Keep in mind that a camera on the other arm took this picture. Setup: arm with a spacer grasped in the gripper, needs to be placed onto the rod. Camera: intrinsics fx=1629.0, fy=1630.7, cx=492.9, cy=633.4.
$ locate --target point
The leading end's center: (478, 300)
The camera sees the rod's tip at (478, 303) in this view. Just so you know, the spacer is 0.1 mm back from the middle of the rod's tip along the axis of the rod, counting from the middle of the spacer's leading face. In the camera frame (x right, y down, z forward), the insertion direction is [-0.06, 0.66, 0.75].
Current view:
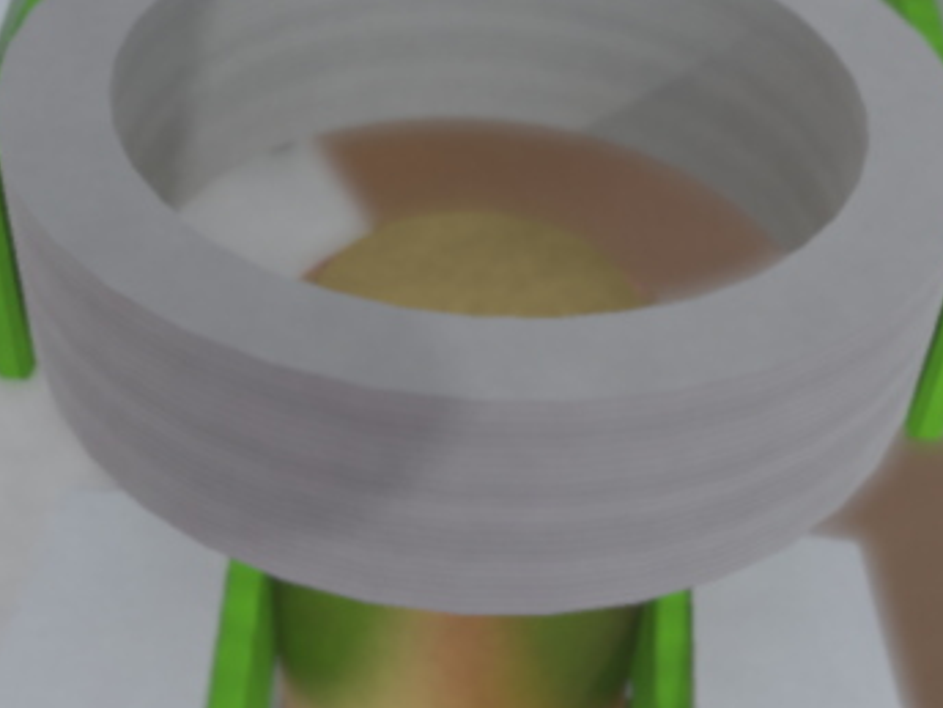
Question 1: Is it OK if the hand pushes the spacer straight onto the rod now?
Yes. It's lined up and straight, so slide it straight on.
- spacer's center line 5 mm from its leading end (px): (486, 179)
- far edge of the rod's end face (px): (484, 210)
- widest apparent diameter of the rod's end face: 325 px
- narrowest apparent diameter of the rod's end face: 199 px
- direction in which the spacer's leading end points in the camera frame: [-0.06, 0.66, 0.75]
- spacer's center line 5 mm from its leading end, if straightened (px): (486, 179)
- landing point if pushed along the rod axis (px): (478, 303)
